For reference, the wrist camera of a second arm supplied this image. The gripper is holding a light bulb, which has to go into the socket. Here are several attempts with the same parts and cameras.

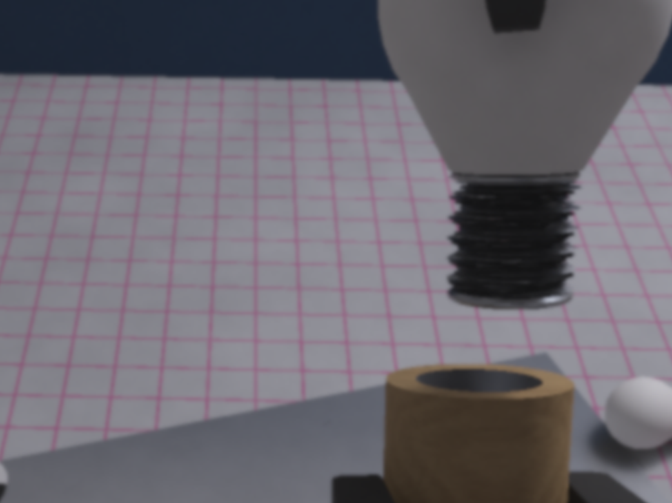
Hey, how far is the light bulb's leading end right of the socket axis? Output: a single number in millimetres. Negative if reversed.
2.9
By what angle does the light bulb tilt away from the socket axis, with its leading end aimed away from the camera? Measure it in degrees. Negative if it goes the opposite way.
3
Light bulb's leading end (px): (508, 299)
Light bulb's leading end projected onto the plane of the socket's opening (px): (504, 395)
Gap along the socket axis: 10.8 mm

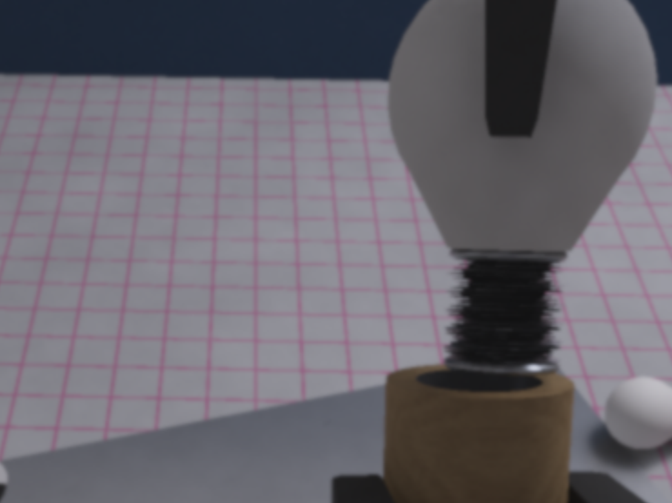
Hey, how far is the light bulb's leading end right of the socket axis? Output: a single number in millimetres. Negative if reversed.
2.5
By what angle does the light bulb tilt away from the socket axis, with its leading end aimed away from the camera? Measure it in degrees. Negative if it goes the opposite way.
-4
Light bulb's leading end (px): (500, 369)
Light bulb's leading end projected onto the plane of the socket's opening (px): (499, 380)
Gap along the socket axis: 1.4 mm

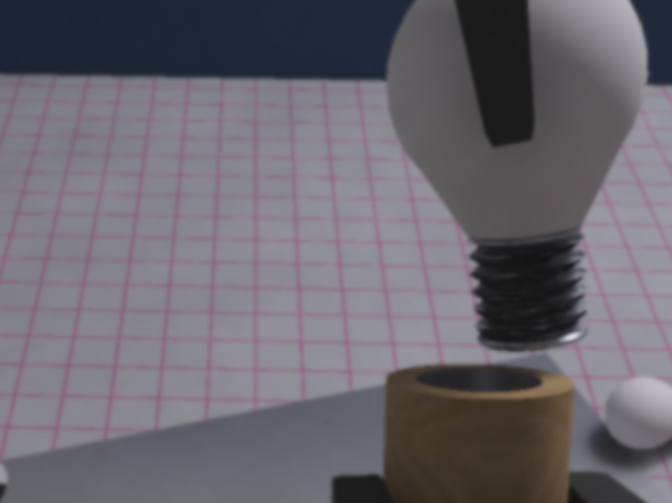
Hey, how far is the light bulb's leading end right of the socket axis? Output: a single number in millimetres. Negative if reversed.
6.1
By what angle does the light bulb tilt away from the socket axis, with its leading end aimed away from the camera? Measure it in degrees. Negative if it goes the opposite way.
6
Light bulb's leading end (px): (532, 338)
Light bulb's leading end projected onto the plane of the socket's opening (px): (530, 366)
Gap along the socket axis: 3.7 mm
